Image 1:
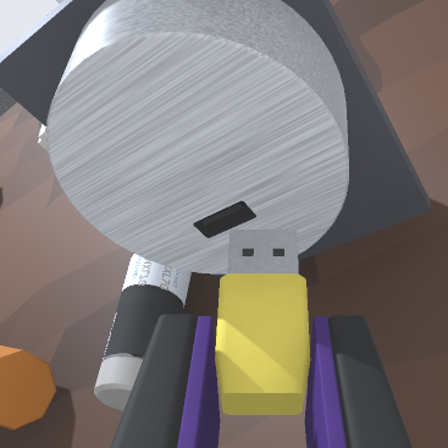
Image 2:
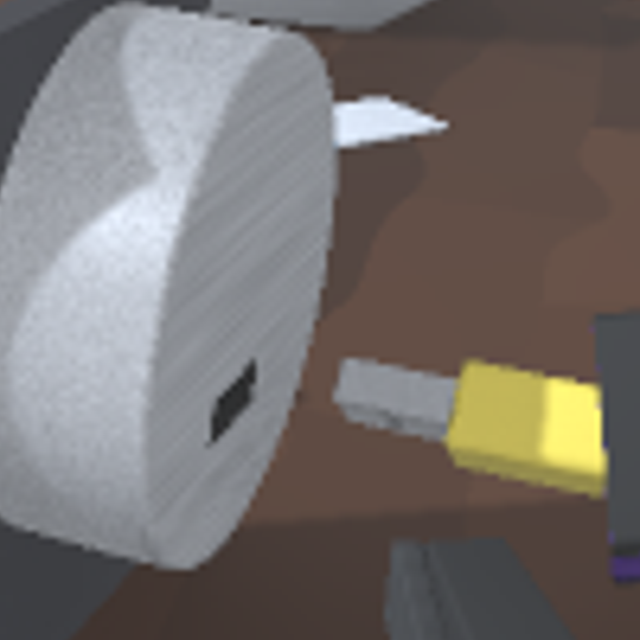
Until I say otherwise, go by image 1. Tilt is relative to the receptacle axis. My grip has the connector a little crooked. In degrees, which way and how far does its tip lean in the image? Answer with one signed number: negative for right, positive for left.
3°
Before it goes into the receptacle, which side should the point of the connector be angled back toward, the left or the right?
It should be angled back toward the right.
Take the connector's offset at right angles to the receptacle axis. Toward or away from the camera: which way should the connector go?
Away from the camera
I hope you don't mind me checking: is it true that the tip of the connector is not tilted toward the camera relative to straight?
Yes
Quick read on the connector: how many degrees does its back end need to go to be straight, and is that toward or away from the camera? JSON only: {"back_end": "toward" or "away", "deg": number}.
{"back_end": "away", "deg": 2}
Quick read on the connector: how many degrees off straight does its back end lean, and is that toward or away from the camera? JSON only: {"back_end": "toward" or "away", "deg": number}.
{"back_end": "toward", "deg": 2}
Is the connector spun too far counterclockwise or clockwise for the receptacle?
Clockwise
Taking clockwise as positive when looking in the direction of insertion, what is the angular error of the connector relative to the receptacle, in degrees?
34°
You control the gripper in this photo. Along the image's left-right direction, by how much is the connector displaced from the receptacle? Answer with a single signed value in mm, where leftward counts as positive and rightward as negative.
-7.7 mm
